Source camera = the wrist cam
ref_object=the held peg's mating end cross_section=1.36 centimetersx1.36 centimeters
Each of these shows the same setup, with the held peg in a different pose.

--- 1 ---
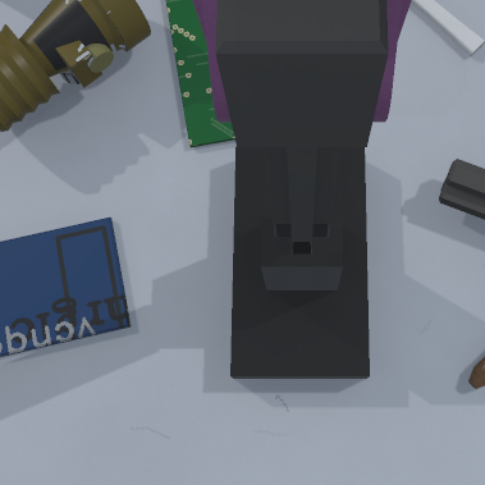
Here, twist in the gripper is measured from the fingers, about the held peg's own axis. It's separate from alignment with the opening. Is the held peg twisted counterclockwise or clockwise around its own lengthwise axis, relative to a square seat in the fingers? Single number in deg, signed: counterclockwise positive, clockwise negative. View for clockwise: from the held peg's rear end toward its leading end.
0
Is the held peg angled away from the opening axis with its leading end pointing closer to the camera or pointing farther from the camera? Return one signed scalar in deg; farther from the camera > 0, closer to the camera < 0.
0
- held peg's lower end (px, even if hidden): x=302, y=215

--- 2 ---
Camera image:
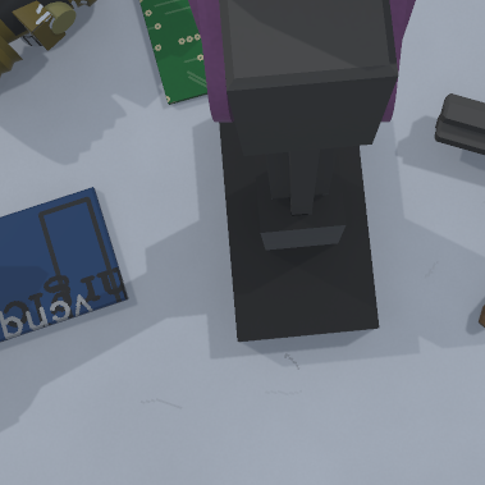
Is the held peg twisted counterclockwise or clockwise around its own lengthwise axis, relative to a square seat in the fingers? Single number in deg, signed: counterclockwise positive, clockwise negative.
6
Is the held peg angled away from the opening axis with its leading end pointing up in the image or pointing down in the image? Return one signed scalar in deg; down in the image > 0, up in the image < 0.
0
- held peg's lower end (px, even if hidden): x=299, y=186

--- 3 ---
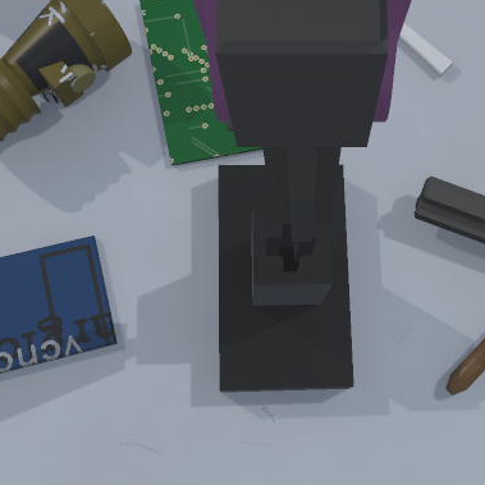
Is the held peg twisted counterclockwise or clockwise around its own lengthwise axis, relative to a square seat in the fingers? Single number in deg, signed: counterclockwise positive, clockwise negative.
0
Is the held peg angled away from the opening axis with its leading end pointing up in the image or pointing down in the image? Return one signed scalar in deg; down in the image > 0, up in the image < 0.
0
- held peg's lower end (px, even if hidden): x=302, y=215

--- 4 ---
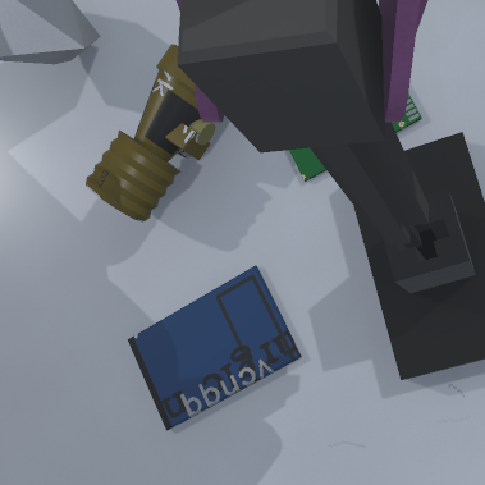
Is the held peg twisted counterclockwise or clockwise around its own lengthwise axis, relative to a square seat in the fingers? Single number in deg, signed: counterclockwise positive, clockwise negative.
-1
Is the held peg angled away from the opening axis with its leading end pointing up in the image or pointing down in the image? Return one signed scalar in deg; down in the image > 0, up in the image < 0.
5
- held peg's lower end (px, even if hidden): x=400, y=217

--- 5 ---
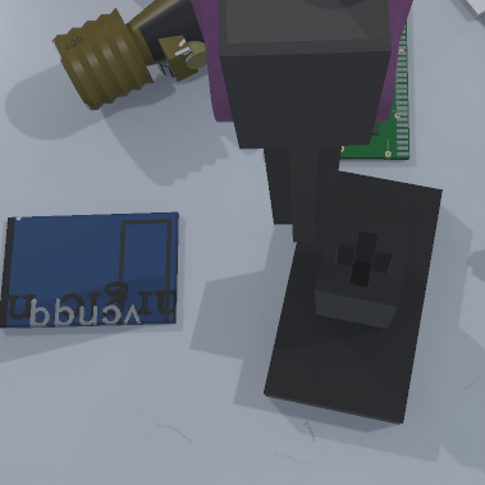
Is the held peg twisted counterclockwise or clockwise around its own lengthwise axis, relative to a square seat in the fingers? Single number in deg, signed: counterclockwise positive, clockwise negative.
2
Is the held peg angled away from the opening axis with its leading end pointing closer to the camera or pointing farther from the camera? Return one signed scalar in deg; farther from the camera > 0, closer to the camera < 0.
2
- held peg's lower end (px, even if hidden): x=302, y=215
